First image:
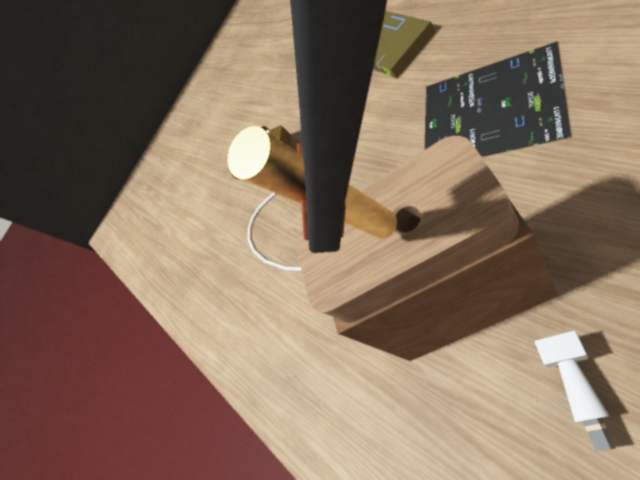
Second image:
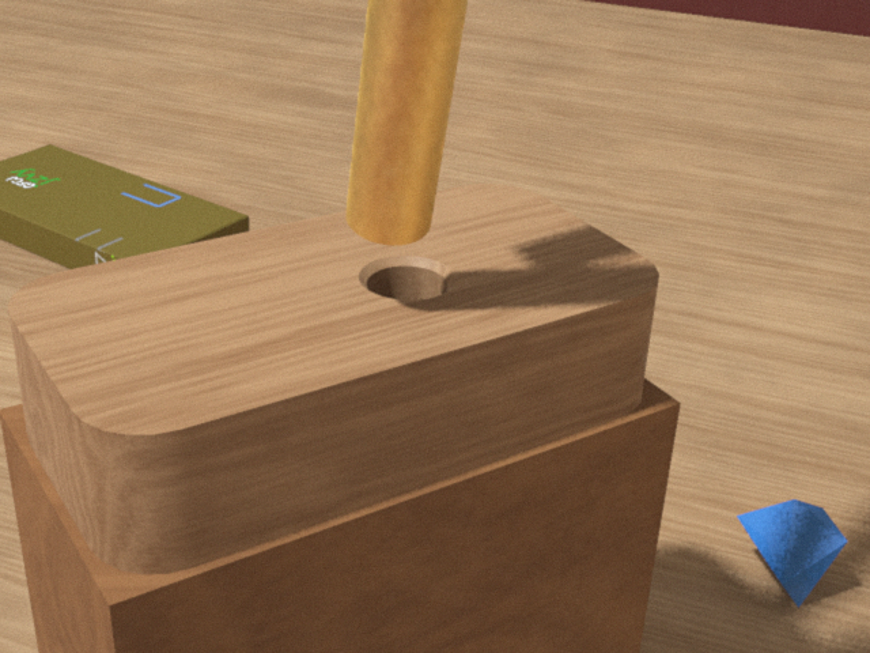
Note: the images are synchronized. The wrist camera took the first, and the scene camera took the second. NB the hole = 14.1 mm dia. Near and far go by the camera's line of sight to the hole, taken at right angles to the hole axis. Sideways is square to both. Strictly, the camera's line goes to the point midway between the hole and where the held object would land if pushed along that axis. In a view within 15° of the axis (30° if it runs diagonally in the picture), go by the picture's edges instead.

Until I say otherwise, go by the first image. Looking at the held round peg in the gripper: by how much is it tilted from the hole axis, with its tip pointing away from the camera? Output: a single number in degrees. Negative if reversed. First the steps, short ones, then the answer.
Tip at (382,223)
50 mm back along its center line: (325,193)
If it were straight, that would be at (319,165)
The difference has a component of 21.1 px nearer to the camera
At about 1.99 px/mm, that's 21.1 / 1.99 = 10.6 mm
Its back end leans asin(10.6 / 50) = 12° that way, so its tip points further from the camera
Final answer: 12
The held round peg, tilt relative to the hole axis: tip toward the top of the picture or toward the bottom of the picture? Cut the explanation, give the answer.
up
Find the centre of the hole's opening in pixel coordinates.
(405,217)
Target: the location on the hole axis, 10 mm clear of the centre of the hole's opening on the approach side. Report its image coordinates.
(397,208)
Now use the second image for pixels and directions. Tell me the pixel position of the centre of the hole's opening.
(407,277)
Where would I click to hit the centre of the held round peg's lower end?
(388,218)
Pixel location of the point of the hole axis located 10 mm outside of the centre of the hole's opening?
(408,224)
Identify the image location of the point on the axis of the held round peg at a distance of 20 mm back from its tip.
(403,110)
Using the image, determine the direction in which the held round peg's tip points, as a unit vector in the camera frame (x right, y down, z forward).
[-0.13, 0.74, 0.66]
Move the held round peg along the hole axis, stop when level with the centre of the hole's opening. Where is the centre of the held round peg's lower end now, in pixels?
(386,303)
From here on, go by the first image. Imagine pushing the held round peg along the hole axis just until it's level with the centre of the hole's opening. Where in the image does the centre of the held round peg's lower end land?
(396,236)
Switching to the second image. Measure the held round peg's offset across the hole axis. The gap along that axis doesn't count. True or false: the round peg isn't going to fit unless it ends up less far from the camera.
False
